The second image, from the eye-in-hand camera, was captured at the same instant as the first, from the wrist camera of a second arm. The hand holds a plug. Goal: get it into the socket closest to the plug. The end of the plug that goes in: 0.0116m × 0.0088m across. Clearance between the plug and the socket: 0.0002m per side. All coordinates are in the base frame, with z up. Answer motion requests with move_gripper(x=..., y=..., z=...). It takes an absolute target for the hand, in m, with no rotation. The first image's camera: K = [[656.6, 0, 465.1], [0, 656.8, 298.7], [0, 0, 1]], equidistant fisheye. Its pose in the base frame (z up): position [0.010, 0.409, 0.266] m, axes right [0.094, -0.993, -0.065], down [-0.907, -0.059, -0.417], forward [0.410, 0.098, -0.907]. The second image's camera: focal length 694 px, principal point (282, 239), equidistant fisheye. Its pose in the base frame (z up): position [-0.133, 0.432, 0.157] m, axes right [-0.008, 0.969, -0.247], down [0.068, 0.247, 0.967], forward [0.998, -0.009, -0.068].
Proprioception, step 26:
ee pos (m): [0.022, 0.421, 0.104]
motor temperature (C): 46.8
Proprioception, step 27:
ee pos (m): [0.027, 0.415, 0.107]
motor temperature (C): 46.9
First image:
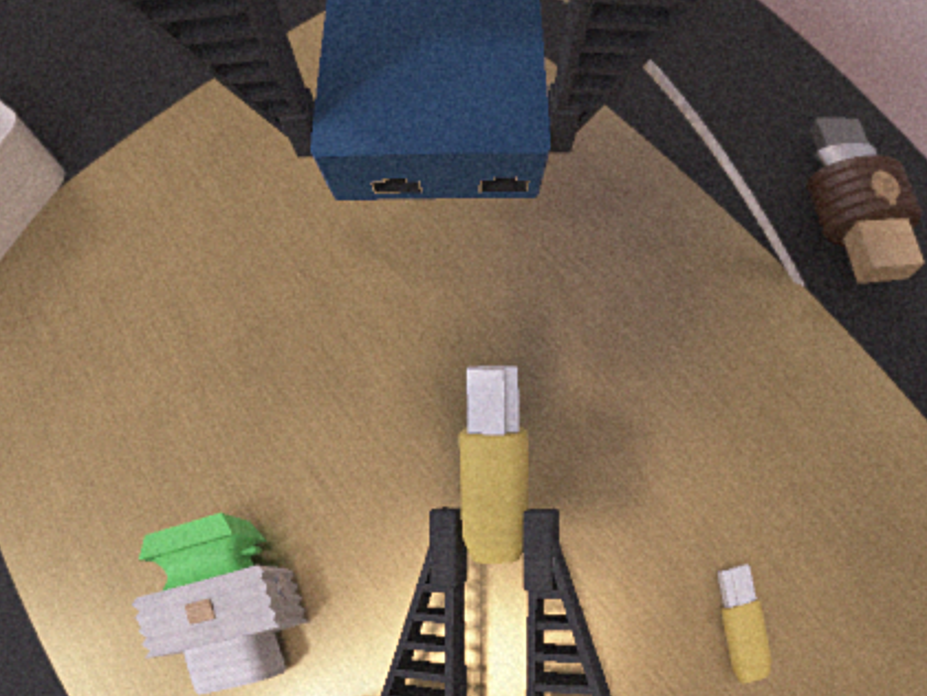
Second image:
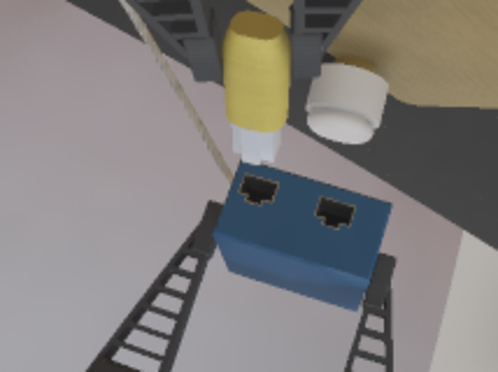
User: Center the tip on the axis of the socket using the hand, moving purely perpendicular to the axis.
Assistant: move_gripper(x=0.028, y=0.411, z=0.102)

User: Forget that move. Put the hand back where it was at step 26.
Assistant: move_gripper(x=0.022, y=0.421, z=0.104)

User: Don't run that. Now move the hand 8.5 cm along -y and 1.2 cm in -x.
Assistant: move_gripper(x=0.015, y=0.330, z=0.107)
